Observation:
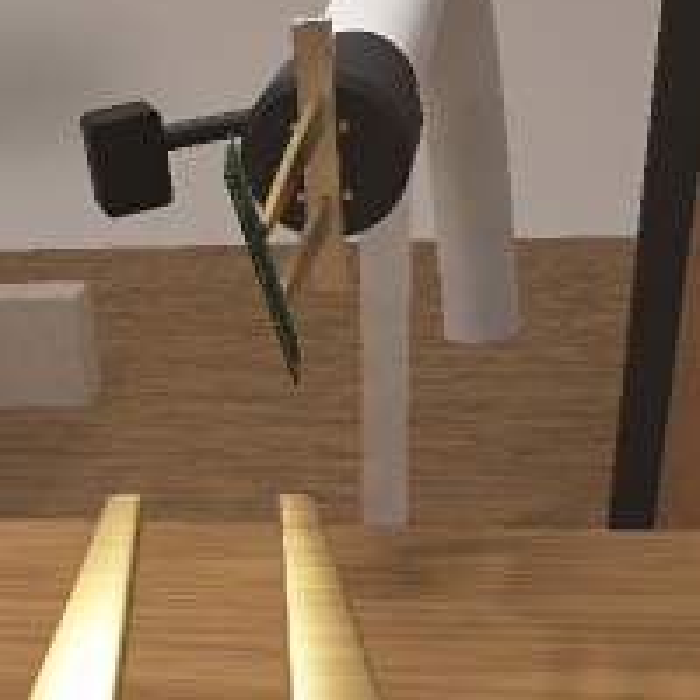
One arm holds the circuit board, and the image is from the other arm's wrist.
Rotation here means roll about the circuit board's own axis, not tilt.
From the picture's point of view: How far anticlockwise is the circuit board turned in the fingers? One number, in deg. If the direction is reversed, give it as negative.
11.6

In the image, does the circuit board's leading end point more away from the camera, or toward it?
Toward

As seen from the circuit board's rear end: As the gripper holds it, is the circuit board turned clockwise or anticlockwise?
Clockwise
